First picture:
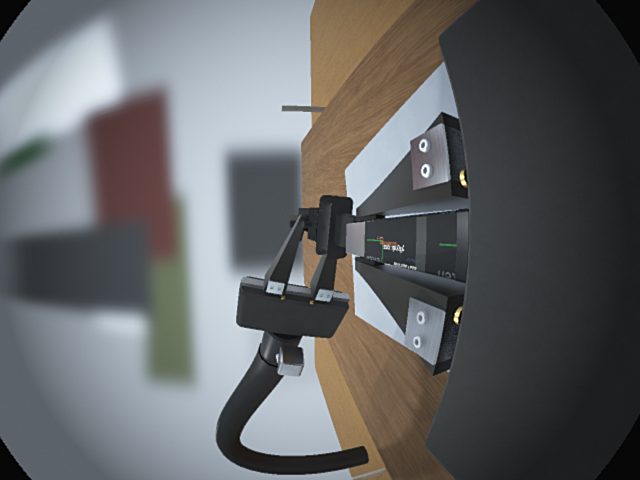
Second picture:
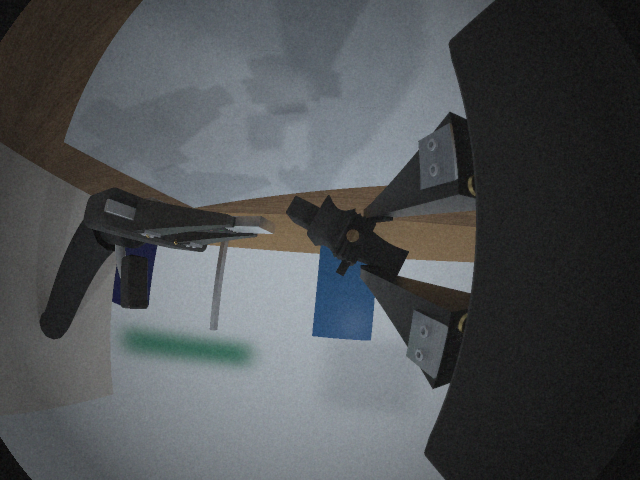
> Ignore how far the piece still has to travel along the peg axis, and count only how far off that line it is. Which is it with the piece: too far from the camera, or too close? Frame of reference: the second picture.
Too far from the camera, 7.0 mm.
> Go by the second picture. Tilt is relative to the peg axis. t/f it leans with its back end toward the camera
false
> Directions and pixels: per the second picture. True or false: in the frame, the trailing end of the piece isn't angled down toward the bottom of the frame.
False
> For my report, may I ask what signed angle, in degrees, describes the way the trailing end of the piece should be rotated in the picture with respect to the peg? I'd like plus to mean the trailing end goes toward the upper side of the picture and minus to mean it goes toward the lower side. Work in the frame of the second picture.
+26°
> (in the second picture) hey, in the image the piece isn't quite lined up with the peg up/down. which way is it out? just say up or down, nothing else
up
